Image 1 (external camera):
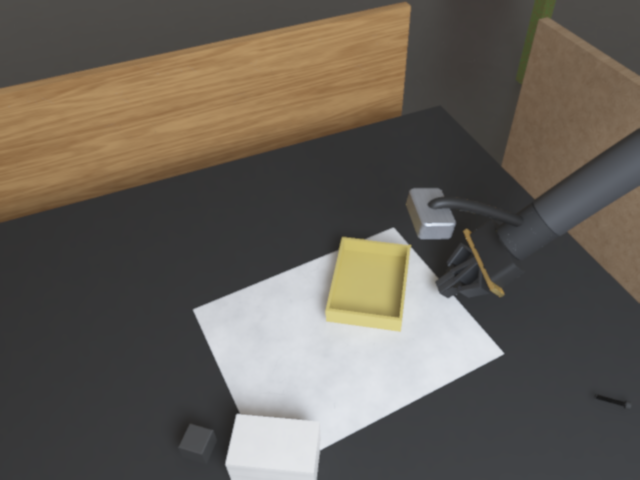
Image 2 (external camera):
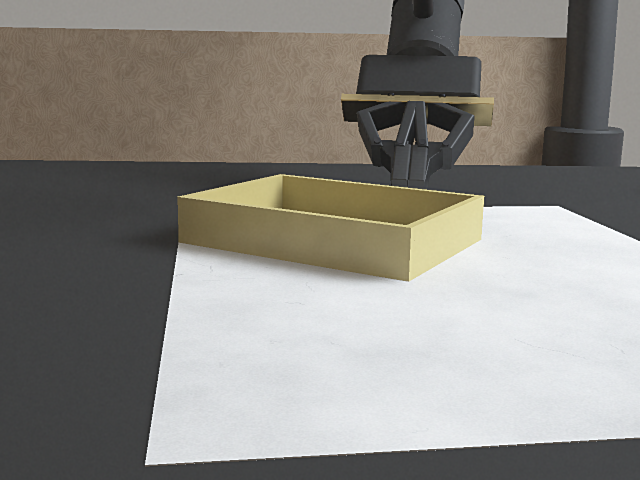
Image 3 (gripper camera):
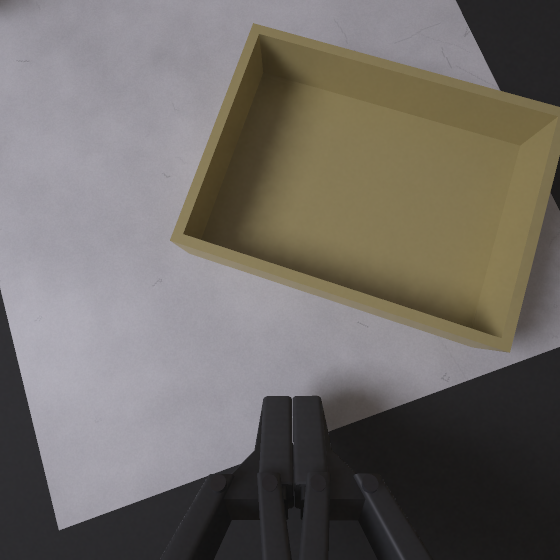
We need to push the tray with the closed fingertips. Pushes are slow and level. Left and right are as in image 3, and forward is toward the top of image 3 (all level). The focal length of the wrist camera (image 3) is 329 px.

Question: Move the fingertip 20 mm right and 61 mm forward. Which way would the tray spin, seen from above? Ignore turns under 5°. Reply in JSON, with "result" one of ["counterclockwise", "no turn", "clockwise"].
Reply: {"result": "no turn"}

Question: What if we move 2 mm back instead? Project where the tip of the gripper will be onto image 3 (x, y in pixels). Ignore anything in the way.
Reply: (292, 416)

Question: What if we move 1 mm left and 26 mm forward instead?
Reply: (289, 342)

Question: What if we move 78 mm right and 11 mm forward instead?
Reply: (498, 382)

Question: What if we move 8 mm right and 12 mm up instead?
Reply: (315, 420)

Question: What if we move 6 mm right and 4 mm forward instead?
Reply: (308, 401)
